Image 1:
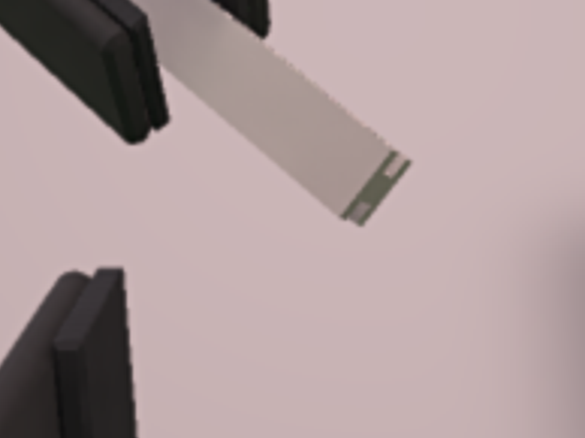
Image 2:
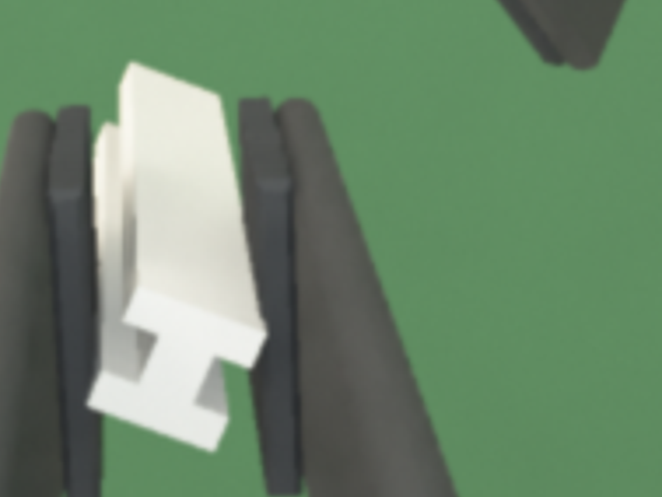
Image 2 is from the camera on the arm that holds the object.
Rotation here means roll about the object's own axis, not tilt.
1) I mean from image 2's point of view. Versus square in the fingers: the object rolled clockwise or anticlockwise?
Clockwise
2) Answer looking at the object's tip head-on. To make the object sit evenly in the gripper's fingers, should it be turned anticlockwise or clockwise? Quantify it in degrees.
Clockwise, 24.5°
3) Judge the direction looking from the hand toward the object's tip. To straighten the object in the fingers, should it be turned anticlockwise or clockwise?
Anticlockwise
